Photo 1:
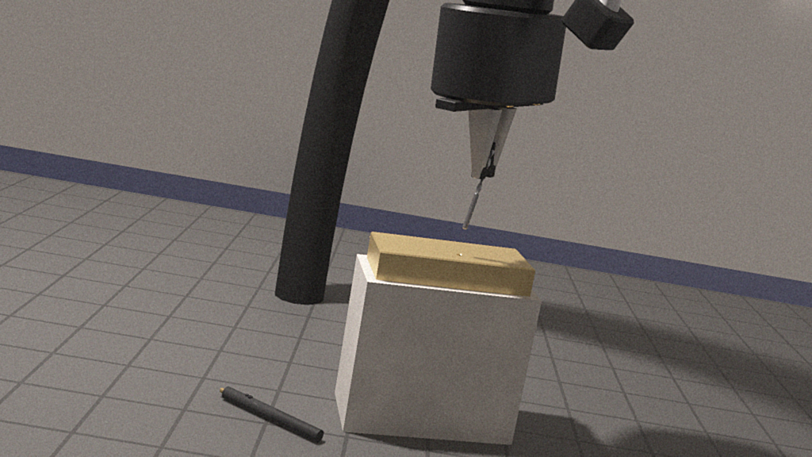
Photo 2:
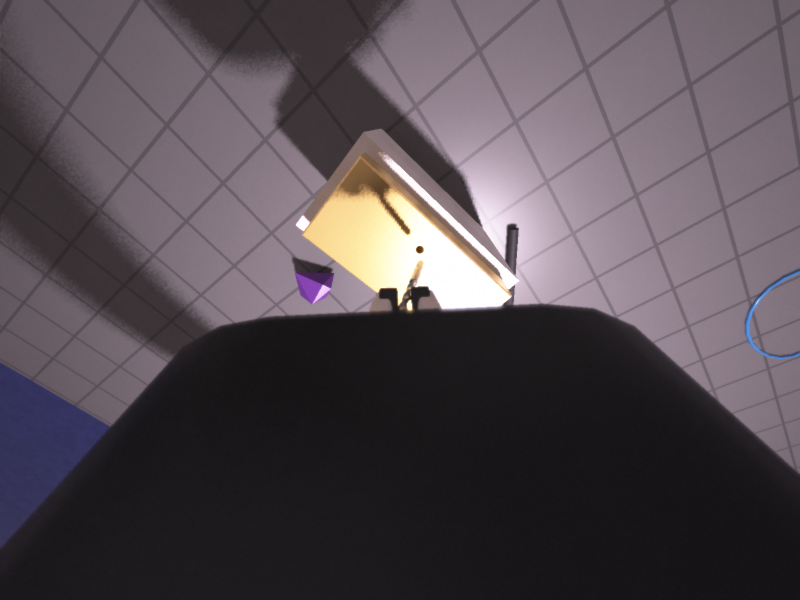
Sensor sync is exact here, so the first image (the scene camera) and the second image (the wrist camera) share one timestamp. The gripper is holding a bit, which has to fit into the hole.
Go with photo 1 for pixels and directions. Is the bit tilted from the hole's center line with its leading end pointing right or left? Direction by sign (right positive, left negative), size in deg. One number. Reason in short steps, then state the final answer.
Leading end at (464, 228)
50 mm back along its center line: (489, 158)
If it were straight, that would be at (478, 156)
The difference has a component of 11.7 px right
At about 1.52 px/mm, that's 11.7 / 1.52 = 7.7 mm
Its rear end leans asin(7.7 / 50) = 9° that way, so its leading end points left
Final answer: -9
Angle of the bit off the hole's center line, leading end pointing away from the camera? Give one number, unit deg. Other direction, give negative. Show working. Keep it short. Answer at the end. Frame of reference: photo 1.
If it were straight, the bit would be seen about 77° from end-on
It's seen about 81° from end-on
Its rear end leans 81 - 77 = 4° away from the camera, so its leading end points towards the camera
Final answer: -4
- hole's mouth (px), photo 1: (459, 254)
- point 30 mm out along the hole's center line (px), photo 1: (467, 212)
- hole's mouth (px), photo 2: (419, 249)
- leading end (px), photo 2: (420, 263)
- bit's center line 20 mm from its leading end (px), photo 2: (414, 278)
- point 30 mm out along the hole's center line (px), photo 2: (421, 274)
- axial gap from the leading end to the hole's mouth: 18.5 mm
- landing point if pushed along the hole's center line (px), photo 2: (419, 249)
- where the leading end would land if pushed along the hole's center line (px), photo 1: (459, 254)
